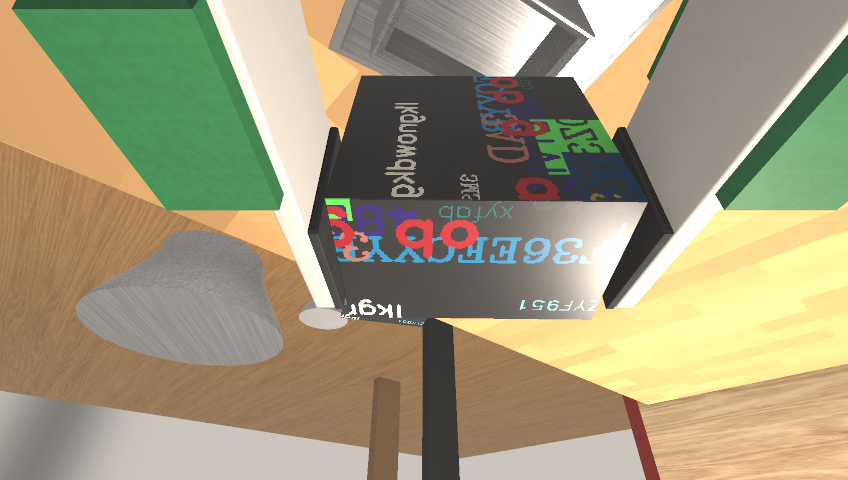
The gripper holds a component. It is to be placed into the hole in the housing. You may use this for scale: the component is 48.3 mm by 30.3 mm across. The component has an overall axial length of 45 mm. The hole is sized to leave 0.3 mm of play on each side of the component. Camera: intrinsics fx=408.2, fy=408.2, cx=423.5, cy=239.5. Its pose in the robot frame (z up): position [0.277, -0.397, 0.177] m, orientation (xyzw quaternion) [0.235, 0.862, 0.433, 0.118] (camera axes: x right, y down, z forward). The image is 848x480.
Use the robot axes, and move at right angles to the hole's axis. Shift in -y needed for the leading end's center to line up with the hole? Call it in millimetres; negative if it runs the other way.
0

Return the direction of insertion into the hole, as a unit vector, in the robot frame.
[0.00, 0.00, -1.00]

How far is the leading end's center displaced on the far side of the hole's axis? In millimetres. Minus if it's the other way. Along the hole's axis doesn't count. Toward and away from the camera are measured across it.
3

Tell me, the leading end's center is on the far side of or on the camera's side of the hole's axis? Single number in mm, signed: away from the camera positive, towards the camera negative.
3

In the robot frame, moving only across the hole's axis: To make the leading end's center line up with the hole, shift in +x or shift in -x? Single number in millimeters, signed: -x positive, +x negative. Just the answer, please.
8

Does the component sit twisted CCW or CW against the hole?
It sits twisted 29° CCW.

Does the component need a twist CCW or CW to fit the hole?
It needs a 29° twist CW.

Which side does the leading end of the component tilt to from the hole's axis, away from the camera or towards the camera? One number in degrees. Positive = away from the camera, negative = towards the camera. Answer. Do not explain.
9

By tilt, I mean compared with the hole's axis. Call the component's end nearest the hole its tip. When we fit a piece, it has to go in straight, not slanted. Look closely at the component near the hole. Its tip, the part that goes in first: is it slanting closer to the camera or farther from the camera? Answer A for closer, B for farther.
B

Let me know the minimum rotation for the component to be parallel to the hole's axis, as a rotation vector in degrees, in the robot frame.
[-8, 4, 0]
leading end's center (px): [462, 135]
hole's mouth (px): [480, 47]
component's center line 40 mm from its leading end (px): [474, 246]
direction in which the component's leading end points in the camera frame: [0.01, -0.70, 0.72]
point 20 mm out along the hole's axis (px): [486, 86]
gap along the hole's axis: 35 mm
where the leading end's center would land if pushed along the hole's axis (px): [456, 61]
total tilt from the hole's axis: 9 deg
